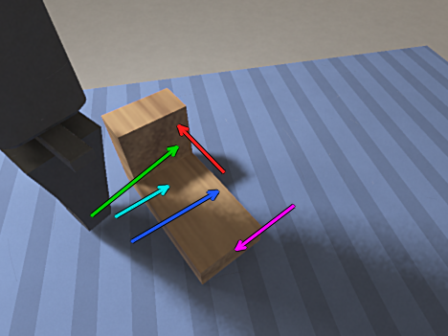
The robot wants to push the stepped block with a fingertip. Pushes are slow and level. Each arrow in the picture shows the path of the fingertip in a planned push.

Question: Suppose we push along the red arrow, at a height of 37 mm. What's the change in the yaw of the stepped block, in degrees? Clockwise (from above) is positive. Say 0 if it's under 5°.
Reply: -18
